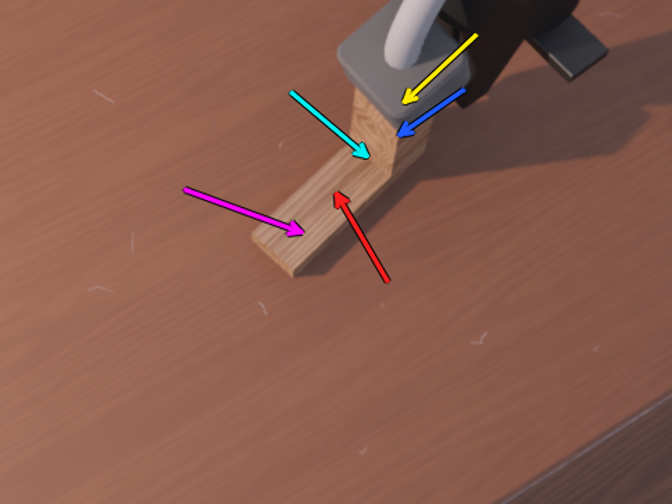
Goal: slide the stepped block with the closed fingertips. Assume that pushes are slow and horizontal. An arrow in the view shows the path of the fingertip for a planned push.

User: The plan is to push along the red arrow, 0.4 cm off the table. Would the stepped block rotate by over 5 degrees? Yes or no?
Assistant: Yes

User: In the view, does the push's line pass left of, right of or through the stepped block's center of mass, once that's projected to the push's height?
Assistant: Left of it

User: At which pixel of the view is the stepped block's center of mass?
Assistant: (372, 144)

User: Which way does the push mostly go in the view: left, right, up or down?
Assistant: up

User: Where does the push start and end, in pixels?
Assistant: From (387, 280) to (336, 194)
